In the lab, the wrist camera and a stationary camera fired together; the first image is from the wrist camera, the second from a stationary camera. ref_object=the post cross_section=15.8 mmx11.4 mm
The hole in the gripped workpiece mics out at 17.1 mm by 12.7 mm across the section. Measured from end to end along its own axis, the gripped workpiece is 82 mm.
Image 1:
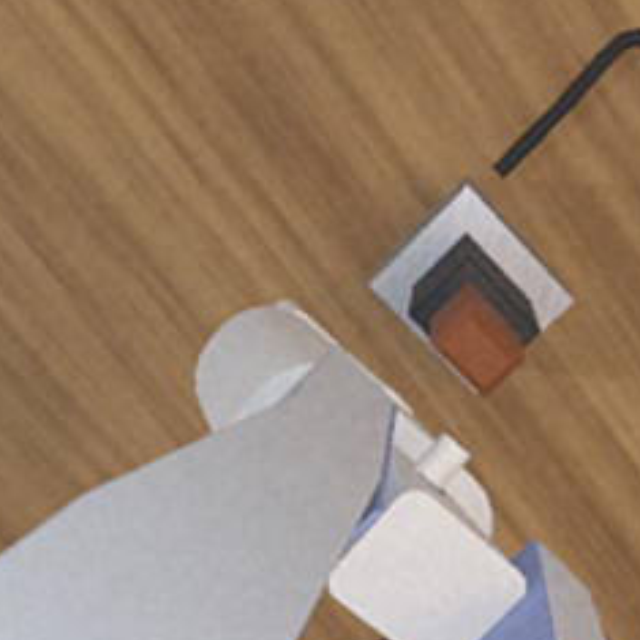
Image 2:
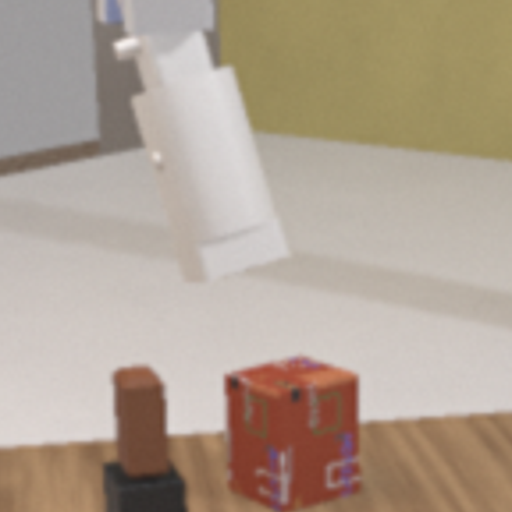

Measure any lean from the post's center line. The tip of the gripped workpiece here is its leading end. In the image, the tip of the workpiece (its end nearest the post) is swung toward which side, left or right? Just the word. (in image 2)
right

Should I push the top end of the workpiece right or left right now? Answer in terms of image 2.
Right

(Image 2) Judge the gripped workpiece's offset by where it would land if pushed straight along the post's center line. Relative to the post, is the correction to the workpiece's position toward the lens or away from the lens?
Away from the lens

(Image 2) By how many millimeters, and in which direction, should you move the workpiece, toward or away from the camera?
16 mm away from the camera

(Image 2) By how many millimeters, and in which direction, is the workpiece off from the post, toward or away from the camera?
16 mm toward the camera

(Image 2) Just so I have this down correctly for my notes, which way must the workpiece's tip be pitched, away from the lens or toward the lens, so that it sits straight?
Away

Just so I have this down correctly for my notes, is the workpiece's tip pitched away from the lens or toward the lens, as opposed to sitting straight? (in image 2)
Toward

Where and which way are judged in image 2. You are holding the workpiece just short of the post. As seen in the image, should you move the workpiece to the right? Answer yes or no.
No

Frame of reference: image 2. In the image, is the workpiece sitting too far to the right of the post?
Yes

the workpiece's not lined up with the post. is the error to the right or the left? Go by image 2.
to the right
